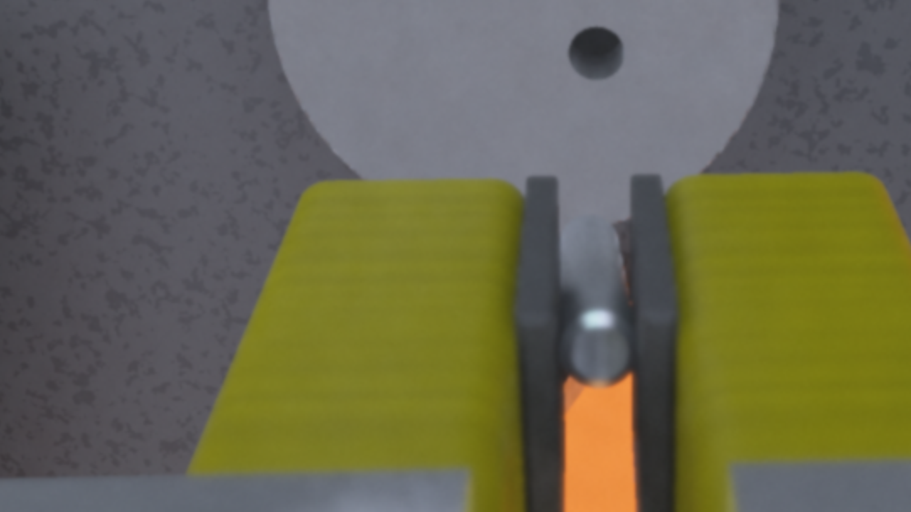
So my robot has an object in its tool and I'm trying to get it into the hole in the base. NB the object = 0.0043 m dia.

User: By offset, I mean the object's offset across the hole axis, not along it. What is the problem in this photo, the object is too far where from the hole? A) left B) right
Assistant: A
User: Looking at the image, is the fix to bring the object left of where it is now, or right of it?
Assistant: The fix is to bring it right.
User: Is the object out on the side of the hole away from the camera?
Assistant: Yes
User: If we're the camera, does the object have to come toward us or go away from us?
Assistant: toward us
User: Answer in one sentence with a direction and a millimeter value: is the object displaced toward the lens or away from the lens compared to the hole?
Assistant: It is displaced 4.5 mm away from the lens.
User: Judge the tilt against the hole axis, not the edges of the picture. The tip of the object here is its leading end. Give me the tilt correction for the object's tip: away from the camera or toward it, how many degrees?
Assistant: Toward the camera, 15°
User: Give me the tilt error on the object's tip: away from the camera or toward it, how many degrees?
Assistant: Away from the camera, 15°
